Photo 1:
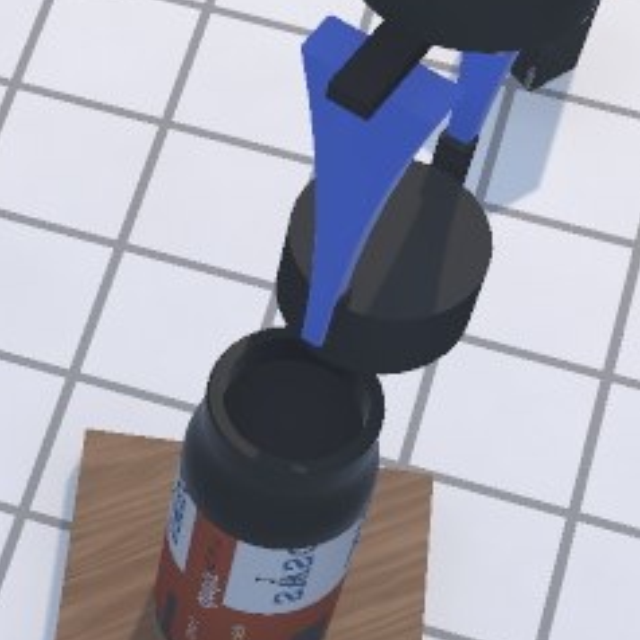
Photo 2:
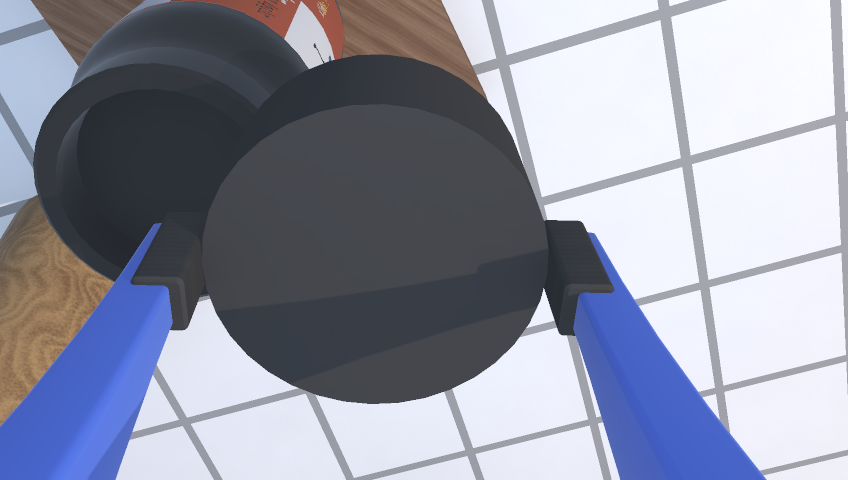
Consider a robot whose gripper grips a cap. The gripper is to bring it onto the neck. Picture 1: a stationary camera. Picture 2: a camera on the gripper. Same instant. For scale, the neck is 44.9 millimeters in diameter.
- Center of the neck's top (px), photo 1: (295, 398)
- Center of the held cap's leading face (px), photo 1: (373, 293)
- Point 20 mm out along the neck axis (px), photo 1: (307, 353)
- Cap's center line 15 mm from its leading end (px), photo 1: (383, 258)
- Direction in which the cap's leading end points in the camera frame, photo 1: [0.02, 0.46, 0.89]
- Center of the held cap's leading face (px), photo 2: (378, 197)
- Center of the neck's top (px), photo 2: (166, 191)
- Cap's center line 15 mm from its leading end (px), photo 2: (377, 239)
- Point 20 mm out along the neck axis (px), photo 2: (133, 247)
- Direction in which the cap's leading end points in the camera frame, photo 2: [-0.04, -0.48, 0.88]
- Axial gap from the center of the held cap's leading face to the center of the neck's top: 2.9 mm
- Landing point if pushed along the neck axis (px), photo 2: (378, 190)
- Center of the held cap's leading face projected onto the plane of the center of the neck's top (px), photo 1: (371, 299)
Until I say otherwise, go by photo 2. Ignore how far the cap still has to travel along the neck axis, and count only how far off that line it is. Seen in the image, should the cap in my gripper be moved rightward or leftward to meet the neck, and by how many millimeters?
Leftward, 34.8 mm
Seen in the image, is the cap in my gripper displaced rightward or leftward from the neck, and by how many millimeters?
Rightward, 34.8 mm
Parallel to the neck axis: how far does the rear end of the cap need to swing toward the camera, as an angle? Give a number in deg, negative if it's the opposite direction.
0.0
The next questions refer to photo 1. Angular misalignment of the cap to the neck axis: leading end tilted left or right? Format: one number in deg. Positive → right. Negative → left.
0.0
